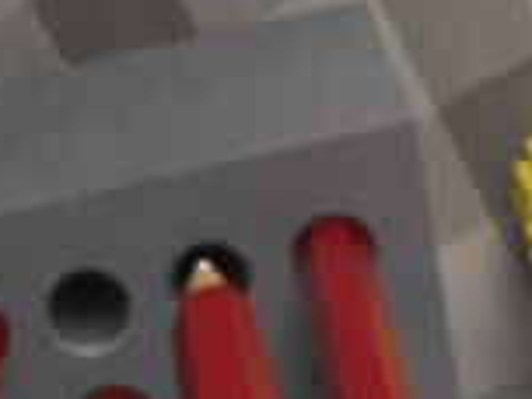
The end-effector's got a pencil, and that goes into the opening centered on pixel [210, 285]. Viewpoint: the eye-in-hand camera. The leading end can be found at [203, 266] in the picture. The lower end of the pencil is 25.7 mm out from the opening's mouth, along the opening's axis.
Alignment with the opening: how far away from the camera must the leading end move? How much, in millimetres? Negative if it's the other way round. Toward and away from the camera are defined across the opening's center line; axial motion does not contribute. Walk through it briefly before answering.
Leading end at [203, 266], opening at [210, 285]
Gap along the axis ≈ 25.7 mm
Pushed straight in, it lands at [198, 193]
Its miss has a component of 93.2 px towards the camera
Scale that way ≈ 8.72 px/mm
Offset = 93.2 / 8.72 = 10.7 mm
Answer: +10.7
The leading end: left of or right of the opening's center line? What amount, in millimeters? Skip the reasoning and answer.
0.6 mm left
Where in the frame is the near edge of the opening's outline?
[207, 246]
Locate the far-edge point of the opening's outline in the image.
[212, 324]
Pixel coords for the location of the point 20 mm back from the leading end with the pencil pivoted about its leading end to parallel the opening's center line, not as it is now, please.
[207, 334]
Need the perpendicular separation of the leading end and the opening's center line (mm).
10.7
